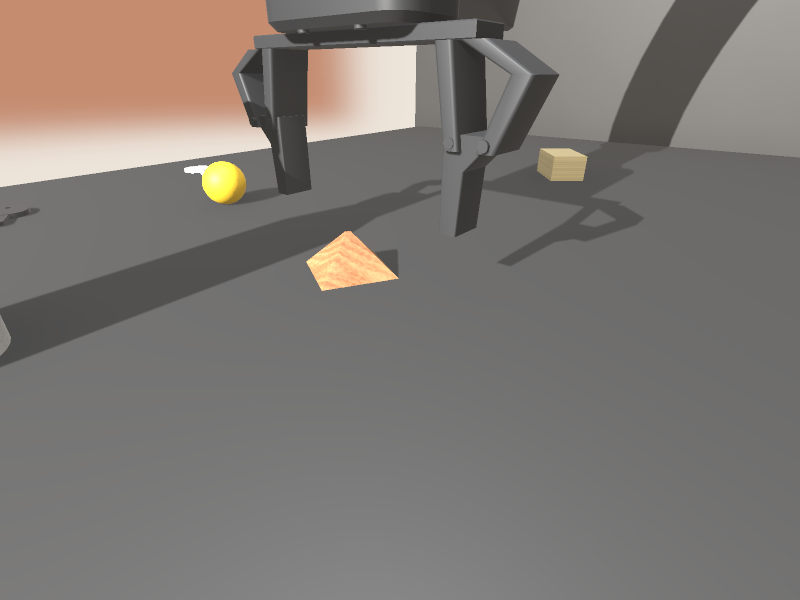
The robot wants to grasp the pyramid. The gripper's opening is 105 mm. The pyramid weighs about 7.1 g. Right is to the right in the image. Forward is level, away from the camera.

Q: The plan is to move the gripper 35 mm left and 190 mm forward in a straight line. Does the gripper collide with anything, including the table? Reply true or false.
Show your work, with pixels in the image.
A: Path of the gripper's tip: (365, 207) to (340, 150)
Height above the table: 31 mm to 31 mm
Nothing is in the way.
Answer: false
